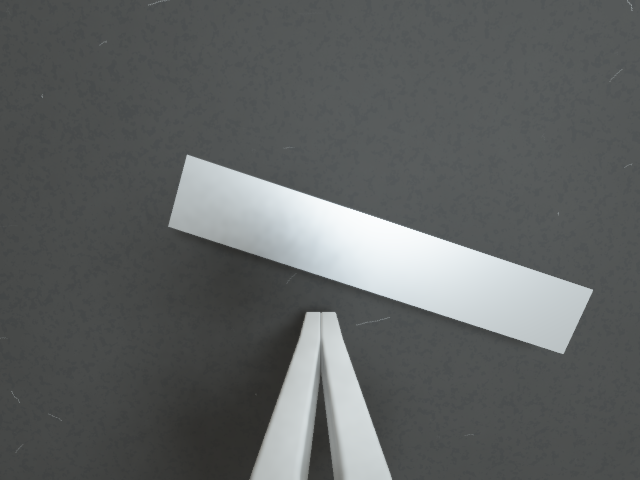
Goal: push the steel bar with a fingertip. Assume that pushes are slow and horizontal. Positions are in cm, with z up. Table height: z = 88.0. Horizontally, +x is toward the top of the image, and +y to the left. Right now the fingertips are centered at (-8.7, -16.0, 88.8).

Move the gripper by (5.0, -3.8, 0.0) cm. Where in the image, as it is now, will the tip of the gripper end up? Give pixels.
(396, 236)

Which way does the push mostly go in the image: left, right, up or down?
up

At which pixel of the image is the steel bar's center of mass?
(379, 255)

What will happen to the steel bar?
It slides along with almost no turn.
